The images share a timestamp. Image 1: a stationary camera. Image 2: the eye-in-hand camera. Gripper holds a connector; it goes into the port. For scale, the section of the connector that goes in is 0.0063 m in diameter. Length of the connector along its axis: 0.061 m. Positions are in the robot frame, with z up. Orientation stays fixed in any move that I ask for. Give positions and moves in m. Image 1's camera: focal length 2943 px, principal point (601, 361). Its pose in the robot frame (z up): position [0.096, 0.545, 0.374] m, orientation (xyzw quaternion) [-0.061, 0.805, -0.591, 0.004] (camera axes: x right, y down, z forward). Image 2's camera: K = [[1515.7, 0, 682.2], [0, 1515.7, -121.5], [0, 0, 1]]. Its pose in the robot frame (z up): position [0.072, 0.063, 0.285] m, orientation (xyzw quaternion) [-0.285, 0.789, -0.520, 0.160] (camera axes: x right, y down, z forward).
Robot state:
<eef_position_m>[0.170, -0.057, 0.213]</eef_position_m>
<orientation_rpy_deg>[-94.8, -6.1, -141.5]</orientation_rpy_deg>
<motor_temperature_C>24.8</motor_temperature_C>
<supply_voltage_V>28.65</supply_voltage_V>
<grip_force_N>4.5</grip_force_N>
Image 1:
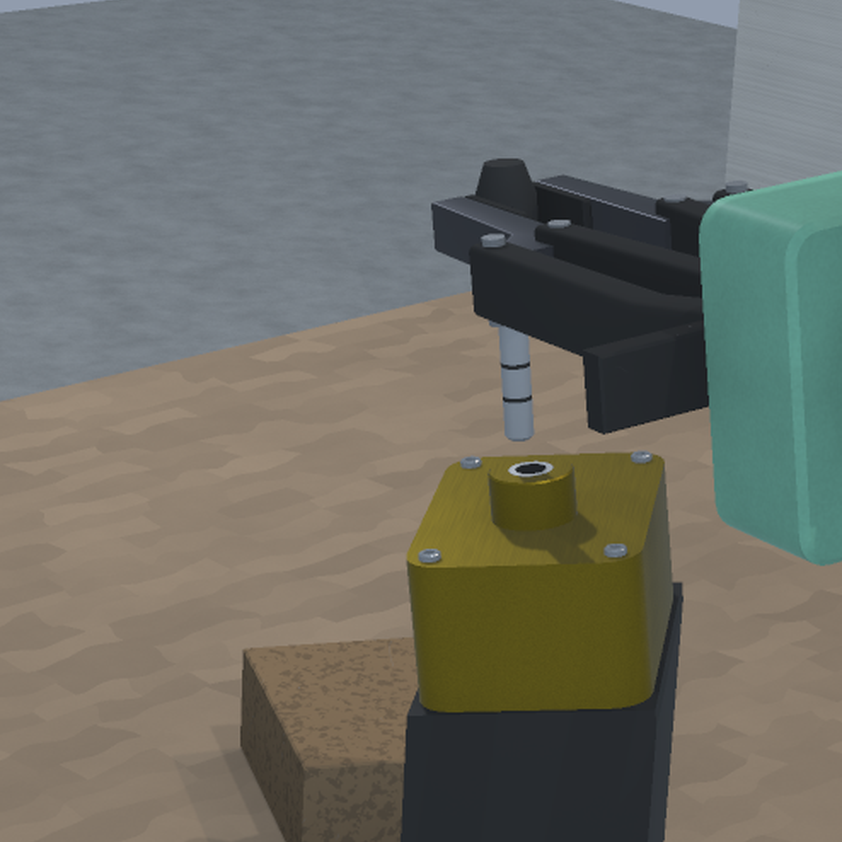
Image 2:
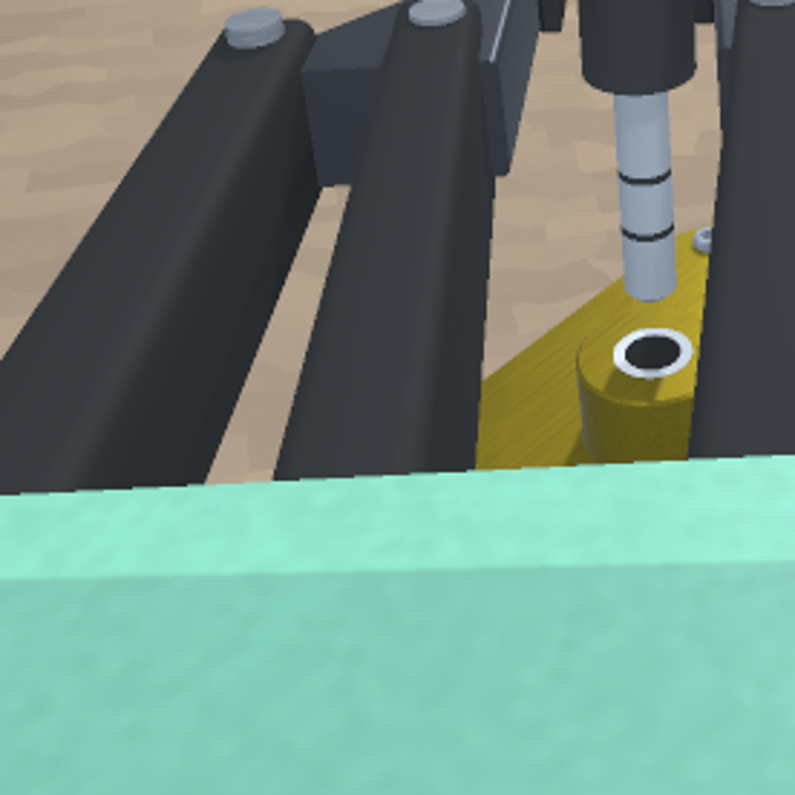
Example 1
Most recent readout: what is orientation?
[-94.8, -6.1, -141.5]

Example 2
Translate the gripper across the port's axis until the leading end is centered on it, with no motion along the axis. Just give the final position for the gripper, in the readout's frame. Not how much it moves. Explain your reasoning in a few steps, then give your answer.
Now at [0.170, -0.057, 0.213]
Move by [-0.002, 0.003, 0.000]
x: 0.170 - 0.002 = 0.168
y: -0.057 + 0.003 = -0.054
z: 0.213 + 0.000 = 0.213
Answer: [0.168, -0.054, 0.213]
